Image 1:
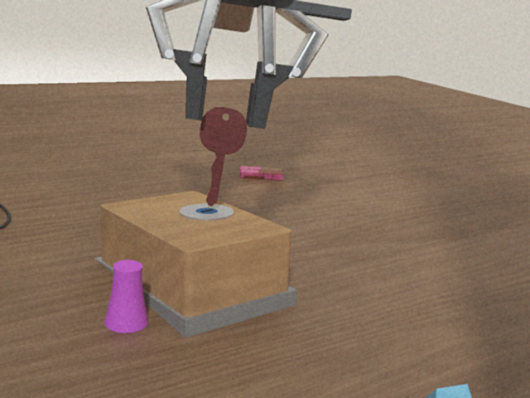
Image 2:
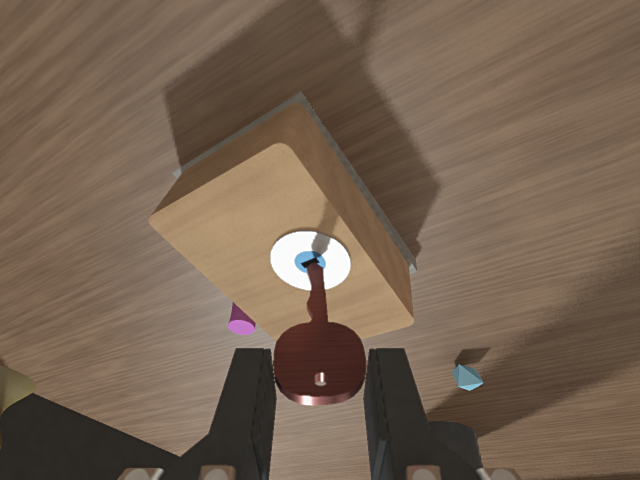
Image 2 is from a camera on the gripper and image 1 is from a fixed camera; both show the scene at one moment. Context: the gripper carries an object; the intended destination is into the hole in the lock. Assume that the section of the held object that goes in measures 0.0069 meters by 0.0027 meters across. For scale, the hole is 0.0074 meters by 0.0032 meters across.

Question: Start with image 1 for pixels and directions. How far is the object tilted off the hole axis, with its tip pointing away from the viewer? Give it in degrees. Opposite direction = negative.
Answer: -6
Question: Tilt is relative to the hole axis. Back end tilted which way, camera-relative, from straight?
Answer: Away from the camera.
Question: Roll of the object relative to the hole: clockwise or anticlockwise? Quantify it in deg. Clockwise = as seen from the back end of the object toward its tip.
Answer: 32° clockwise
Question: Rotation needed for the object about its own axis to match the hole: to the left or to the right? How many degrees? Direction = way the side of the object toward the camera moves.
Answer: 32° right
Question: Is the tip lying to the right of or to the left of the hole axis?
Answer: right
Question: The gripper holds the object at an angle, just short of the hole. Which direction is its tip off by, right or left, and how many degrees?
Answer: Left, 9 degrees
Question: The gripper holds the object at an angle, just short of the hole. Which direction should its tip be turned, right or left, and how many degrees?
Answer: Right, 9 degrees
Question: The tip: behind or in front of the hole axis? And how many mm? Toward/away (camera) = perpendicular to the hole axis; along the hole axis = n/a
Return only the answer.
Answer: 1.2 mm behind
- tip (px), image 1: (210, 205)
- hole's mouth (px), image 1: (206, 210)
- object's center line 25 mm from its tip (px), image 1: (217, 163)
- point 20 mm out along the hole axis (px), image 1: (207, 177)
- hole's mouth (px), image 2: (310, 262)
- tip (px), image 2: (314, 265)
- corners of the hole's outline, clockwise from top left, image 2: (300, 263), (315, 256), (320, 262), (304, 268)
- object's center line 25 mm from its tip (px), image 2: (316, 312)
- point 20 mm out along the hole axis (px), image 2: (302, 301)
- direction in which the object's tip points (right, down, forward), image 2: [-0.05, -0.56, 0.83]
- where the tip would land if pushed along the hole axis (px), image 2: (314, 261)
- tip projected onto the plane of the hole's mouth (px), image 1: (210, 210)
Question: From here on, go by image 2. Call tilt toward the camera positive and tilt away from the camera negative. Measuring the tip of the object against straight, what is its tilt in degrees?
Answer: -7°
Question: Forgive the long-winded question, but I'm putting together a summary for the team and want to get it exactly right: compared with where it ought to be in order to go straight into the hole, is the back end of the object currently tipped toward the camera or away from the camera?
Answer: Toward
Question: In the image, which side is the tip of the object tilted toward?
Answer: Left
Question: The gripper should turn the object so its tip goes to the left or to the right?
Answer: So the tip goes to the right.
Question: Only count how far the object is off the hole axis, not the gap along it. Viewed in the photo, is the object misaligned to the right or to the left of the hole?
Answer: Right
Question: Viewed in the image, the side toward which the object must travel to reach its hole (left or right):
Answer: Left
